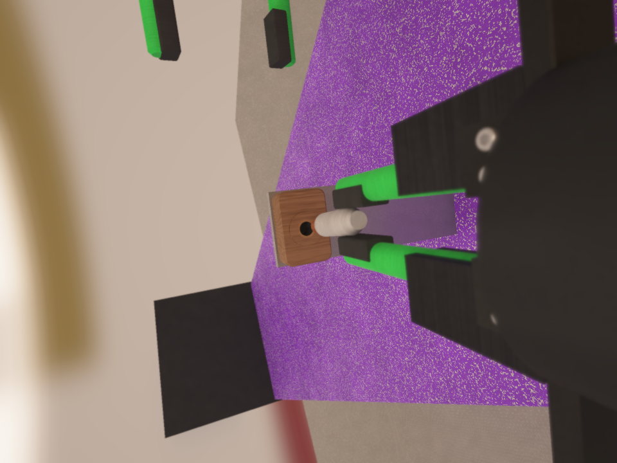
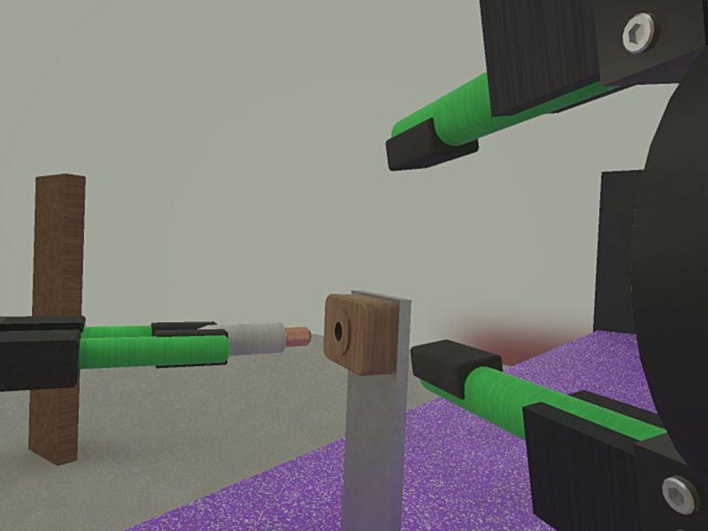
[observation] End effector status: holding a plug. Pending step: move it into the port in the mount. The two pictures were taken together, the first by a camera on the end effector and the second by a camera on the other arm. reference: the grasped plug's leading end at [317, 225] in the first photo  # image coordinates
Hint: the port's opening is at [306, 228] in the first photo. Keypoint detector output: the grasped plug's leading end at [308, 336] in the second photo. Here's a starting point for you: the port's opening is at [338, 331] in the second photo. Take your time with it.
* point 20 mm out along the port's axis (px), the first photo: [317, 229]
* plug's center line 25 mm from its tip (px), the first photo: [333, 223]
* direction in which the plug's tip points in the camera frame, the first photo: [-0.33, 0.05, 0.94]
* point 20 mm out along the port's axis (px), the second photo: [299, 332]
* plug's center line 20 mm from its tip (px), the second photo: [268, 338]
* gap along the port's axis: 16.3 mm
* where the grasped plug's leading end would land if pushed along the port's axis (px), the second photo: [339, 335]
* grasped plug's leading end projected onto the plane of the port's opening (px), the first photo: [308, 225]
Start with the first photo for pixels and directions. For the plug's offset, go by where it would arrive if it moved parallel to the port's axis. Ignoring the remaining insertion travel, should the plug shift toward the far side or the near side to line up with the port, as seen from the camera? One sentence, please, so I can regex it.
It should shift toward the near side.
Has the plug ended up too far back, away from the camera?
Yes
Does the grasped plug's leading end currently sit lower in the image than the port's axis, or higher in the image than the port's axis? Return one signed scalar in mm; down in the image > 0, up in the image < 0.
-2.3
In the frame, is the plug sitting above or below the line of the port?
Above
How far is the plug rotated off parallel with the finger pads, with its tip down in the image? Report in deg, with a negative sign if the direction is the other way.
4
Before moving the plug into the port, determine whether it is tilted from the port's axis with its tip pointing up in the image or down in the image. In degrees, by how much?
4° down
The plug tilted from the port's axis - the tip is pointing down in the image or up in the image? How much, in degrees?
4° down
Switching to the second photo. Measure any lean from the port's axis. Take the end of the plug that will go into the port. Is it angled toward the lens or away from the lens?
Away from the lens
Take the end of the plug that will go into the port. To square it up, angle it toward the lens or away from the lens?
Toward the lens
